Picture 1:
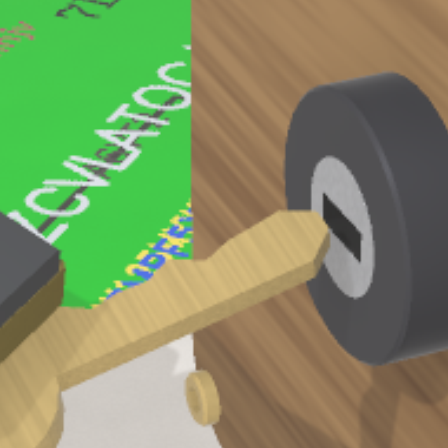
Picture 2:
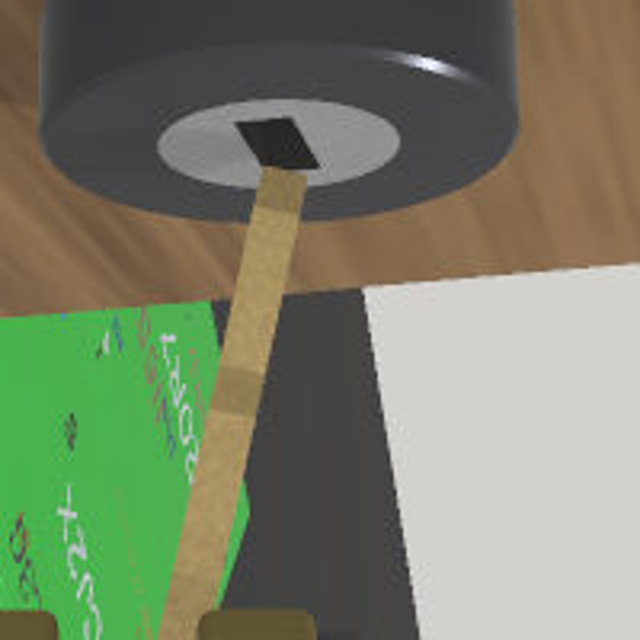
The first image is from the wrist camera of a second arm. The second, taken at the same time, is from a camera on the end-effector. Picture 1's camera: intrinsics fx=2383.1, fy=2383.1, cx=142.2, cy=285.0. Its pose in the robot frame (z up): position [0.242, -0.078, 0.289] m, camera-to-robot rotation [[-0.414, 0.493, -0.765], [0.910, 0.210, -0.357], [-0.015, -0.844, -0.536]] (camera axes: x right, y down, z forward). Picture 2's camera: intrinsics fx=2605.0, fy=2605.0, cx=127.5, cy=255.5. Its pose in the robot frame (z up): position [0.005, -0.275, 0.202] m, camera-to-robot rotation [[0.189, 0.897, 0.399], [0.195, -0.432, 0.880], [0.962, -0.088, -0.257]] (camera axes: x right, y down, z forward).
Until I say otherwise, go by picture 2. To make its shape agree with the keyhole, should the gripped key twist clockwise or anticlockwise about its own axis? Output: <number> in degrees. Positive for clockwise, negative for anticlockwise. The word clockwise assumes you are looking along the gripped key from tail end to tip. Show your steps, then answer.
Across its tip, its midline runs from [262, 171] to [307, 180]
Matched to the keyhole, that would run from [263, 173] to [306, 178]
So it's rolled about 16° clockwise
Answer: -16

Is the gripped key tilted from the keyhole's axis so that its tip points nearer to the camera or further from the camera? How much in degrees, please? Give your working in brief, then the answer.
If it were straight, the gripped key would be seen about 69° from end-on
It's seen about 73° from end-on
Its tail end leans 73 - 69 = 4° further from the camera, so its tip points nearer to the camera
Answer: 4° nearer

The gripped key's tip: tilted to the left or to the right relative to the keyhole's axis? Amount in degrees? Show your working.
Tip at [284, 176]
20 mm back along its center line: [208, 522]
If it were straight, that would be at [292, 526]
The difference has a component of 83.7 px to the left
At about 18.64 px/mm, that's 83.7 / 18.64 = 4.5 mm
Its tail end leans asin(4.5 / 20) = 13° that way, so its tip points to the right
Answer: 13° right
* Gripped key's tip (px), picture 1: [324, 228]
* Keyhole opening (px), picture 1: [342, 227]
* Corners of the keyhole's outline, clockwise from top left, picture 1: [323, 191], [362, 233], [360, 263], [322, 221]
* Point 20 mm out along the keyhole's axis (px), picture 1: [144, 271]
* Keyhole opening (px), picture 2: [278, 145]
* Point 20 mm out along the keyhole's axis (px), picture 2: [285, 492]
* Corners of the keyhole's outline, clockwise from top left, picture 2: [232, 121], [291, 115], [322, 168], [266, 173]
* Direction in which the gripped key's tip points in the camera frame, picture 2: [0.22, -0.94, 0.25]
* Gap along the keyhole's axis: 1.9 mm
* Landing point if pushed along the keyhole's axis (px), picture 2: [284, 144]
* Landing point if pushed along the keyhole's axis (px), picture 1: [342, 224]
